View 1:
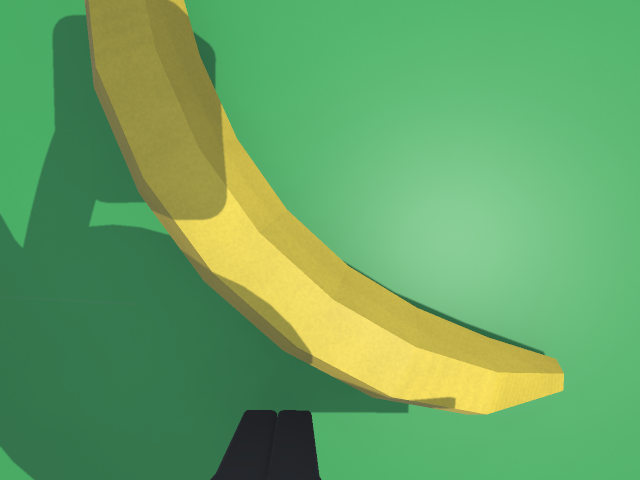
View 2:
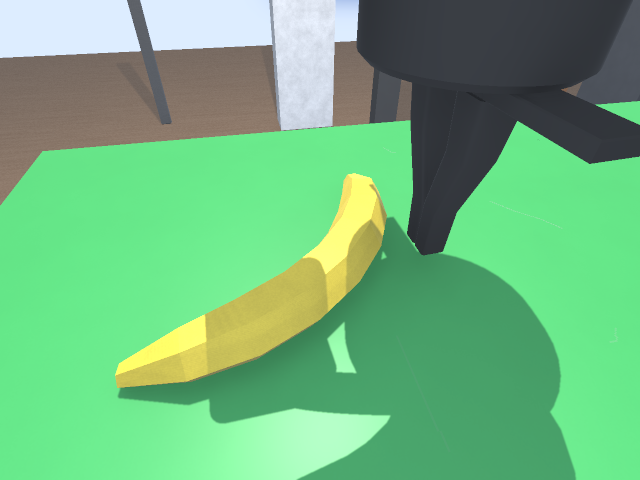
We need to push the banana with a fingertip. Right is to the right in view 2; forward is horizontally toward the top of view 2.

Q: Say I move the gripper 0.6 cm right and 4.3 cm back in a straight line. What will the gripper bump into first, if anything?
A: Nothing
